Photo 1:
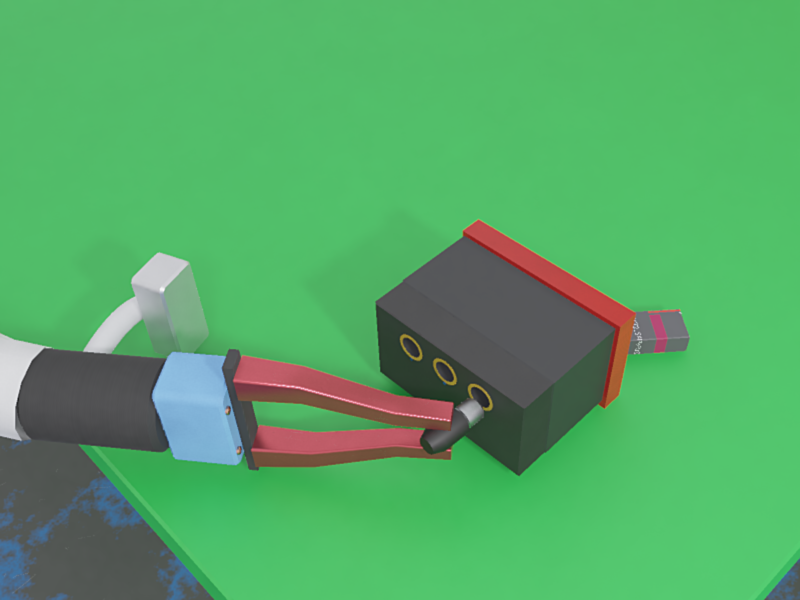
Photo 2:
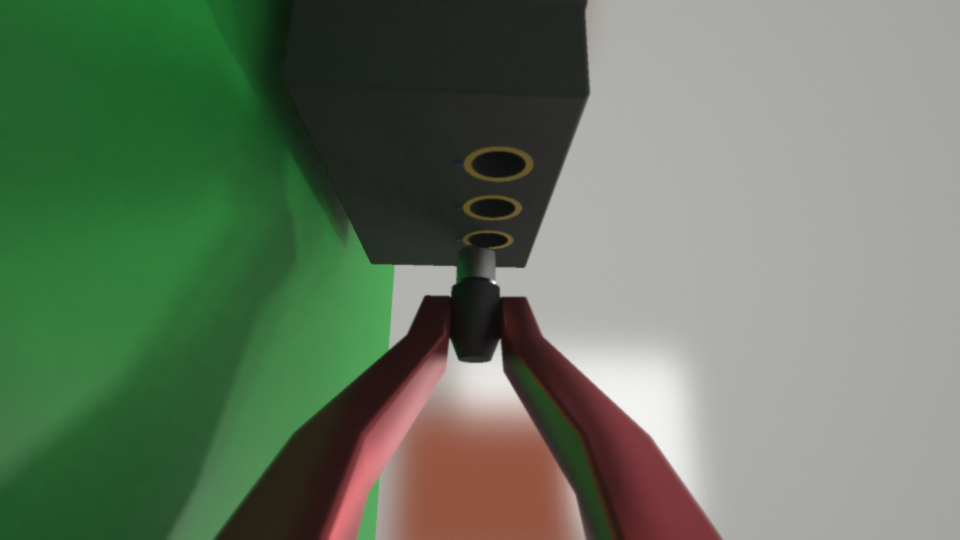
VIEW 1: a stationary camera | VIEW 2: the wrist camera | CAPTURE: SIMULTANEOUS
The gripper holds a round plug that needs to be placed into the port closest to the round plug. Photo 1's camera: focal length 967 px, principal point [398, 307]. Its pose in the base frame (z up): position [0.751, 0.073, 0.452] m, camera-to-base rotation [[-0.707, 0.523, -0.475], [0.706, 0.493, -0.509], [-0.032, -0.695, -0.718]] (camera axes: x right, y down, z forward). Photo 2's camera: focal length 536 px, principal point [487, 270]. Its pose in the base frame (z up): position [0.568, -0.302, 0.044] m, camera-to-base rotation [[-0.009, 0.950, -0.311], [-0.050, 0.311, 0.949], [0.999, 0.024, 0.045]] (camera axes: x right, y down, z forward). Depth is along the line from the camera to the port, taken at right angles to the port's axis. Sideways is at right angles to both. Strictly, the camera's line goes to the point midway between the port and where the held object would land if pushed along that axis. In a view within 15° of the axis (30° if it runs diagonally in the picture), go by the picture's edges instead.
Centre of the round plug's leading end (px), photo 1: [477, 406]
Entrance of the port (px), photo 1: [480, 397]
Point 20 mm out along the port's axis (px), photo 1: [454, 419]
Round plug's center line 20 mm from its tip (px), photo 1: [450, 427]
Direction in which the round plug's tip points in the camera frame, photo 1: [0.74, -0.50, 0.45]
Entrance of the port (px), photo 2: [488, 240]
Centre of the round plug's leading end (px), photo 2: [476, 249]
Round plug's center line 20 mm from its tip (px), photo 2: [475, 306]
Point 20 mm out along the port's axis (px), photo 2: [487, 297]
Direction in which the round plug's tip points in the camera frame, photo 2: [0.01, -0.94, 0.35]
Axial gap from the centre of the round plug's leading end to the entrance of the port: 0.0030 m
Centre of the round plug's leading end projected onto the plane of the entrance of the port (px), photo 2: [476, 240]
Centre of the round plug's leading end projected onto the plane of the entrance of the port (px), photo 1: [481, 402]
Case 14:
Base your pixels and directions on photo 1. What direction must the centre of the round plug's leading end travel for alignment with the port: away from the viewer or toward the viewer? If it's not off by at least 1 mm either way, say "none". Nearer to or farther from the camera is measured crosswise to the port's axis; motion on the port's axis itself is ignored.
Toward
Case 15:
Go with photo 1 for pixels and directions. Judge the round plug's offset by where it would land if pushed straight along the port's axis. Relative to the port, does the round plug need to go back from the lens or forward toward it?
Forward toward the lens, 3.0 mm.
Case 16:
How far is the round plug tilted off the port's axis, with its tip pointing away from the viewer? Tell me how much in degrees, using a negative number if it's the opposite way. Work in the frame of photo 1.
-1.1
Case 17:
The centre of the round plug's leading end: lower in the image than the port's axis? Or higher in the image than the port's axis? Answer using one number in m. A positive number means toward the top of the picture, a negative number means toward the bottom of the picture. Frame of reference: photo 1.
-0.0026
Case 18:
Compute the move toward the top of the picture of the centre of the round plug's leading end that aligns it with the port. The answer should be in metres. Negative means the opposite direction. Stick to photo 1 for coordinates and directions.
0.0026
